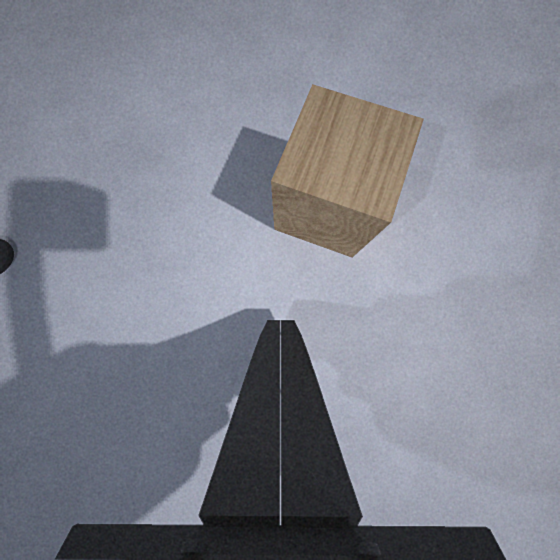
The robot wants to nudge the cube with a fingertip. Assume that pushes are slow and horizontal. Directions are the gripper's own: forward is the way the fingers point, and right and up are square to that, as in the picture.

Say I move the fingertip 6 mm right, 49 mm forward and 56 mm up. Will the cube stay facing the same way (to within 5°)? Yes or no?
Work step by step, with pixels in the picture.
The push goes from (280, 329) to (291, 197).
In the picture, it goes mostly up.
The center of mass is at (335, 184). Projected to the push's height, it's at (330, 197).
The push's line passes left of the center of mass.
Pushing up, left of the center of mass, turns it clockwise.
Answer: No

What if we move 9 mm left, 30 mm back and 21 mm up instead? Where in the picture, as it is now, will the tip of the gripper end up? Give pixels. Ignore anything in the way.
(256, 344)

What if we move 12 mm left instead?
(257, 328)
